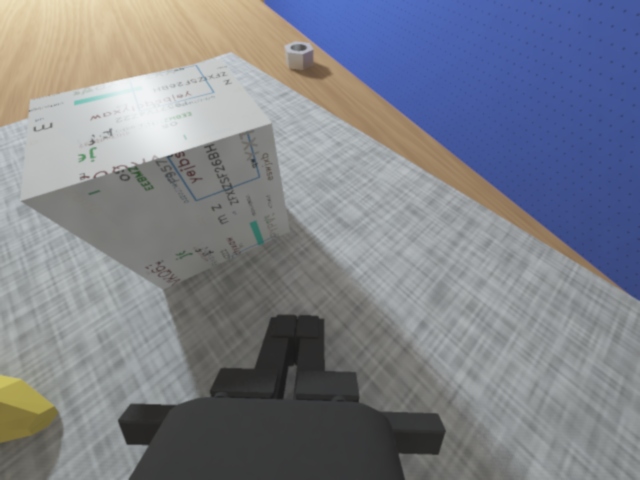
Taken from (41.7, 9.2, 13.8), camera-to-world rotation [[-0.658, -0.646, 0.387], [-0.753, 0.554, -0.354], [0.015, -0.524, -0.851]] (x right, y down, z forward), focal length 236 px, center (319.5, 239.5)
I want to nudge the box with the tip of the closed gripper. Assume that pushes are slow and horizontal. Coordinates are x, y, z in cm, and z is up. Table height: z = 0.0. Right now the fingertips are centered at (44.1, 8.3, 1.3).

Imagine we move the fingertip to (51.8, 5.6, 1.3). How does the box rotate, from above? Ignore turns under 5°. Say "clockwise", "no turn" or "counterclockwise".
counterclockwise
